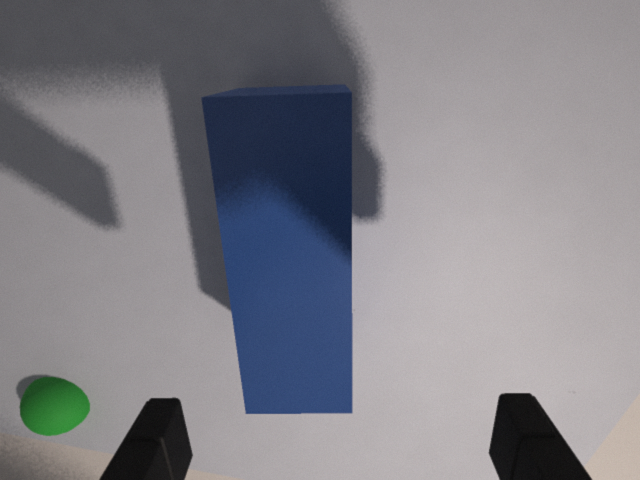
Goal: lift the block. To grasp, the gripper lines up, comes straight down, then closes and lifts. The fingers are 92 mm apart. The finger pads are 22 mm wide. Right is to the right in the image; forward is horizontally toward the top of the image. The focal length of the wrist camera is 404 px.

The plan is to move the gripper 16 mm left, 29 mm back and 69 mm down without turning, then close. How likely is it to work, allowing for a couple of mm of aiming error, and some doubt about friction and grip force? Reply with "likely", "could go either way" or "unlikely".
likely

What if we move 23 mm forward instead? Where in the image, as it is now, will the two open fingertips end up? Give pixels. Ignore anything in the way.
(176, 368) and (506, 363)

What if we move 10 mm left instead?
(155, 427) and (459, 423)

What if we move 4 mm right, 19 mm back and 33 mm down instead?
(231, 394) and (464, 391)

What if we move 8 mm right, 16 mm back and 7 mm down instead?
(225, 447) and (503, 444)

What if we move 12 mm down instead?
(199, 397) and (478, 393)
